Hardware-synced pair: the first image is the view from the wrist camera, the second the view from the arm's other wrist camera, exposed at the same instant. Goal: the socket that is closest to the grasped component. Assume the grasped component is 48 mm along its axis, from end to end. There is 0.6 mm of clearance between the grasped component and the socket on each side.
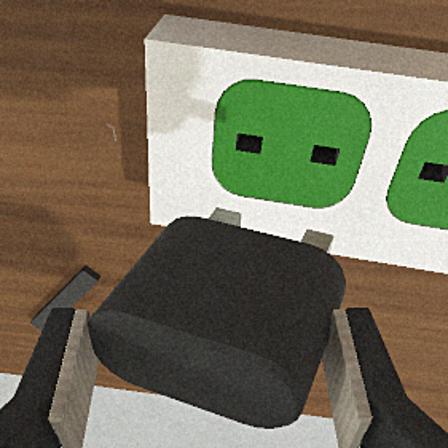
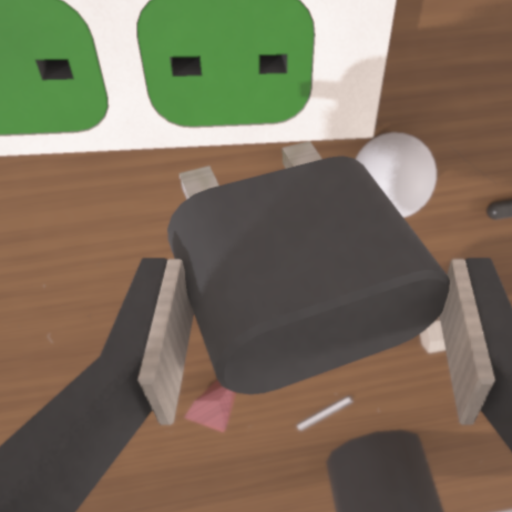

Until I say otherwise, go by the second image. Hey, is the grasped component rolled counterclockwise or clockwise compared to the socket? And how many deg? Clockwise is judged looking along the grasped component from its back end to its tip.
counterclockwise, 4 degrees

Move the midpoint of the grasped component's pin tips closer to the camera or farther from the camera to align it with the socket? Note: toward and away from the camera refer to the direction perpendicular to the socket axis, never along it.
closer

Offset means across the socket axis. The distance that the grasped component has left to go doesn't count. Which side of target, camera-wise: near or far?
Far.

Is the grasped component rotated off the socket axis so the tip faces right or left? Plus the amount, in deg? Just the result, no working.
left, 12 degrees

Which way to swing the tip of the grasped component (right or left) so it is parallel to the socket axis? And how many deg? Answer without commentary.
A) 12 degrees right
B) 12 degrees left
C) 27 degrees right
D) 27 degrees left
A

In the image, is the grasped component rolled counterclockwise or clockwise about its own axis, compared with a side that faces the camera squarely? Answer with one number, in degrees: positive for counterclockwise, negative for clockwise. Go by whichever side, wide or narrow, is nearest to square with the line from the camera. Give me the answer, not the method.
-18

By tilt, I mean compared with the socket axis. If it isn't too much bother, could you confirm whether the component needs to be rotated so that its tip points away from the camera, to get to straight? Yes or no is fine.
Yes

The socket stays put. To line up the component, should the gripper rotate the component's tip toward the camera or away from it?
Rotate the tip 2° away from the camera.

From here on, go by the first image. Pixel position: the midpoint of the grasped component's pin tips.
[273, 226]

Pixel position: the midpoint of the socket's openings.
[286, 149]

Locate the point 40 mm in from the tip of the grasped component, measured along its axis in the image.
[205, 343]

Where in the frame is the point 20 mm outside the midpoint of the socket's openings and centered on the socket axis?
[280, 186]

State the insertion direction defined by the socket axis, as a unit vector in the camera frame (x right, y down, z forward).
[0.18, -0.74, 0.64]

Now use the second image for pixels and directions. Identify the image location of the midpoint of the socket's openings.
[230, 65]

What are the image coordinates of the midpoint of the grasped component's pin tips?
[246, 163]

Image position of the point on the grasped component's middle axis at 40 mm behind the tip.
[322, 301]

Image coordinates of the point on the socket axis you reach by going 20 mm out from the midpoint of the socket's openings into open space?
[237, 107]

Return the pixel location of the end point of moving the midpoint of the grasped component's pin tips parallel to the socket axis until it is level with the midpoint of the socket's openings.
[230, 69]

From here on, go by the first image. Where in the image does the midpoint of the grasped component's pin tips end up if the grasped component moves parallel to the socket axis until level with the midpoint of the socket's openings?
[287, 145]

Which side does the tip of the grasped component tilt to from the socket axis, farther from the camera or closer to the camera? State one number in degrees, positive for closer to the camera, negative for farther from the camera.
0
